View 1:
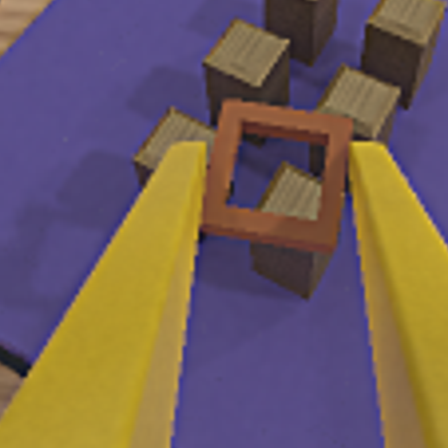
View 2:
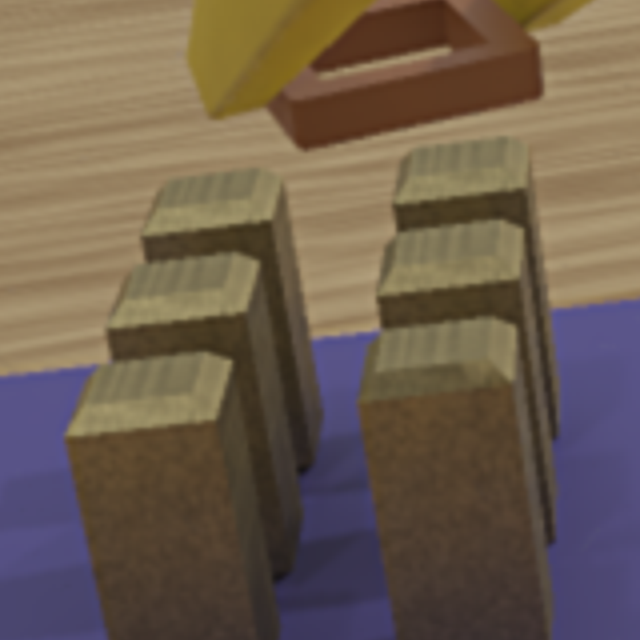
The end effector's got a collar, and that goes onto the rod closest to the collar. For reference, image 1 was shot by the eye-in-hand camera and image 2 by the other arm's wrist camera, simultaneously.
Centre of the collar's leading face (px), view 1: (277, 179)
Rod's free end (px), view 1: (297, 201)
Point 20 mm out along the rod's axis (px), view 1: (300, 153)
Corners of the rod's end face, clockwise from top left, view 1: (287, 168), (333, 191), (309, 235), (261, 211)
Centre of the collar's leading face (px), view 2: (390, 88)
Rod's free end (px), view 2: (434, 343)
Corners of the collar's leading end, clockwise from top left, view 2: (240, 78), (474, 27), (548, 98), (299, 154)
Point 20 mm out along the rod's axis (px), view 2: (403, 135)
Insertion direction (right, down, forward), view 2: [0.15, 0.86, 0.49]
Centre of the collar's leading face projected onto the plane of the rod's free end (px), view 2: (434, 381)
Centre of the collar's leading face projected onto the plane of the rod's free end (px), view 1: (277, 241)
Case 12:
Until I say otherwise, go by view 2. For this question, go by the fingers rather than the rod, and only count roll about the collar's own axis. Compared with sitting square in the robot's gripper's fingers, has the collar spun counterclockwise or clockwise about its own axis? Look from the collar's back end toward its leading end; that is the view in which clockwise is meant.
Clockwise
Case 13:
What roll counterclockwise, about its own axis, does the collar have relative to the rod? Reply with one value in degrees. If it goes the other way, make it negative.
+19
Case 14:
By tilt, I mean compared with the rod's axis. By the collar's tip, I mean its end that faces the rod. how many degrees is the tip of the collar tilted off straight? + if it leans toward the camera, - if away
-3°
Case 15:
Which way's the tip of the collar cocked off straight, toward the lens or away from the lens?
Away
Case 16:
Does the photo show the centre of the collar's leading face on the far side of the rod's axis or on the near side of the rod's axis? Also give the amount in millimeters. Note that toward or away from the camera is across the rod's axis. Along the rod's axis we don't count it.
Near side, 9.2 mm
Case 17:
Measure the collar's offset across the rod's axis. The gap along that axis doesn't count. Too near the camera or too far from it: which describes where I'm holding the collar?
Too near the camera.
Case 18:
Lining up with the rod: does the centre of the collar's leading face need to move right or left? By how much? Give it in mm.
Right, 0.5 mm
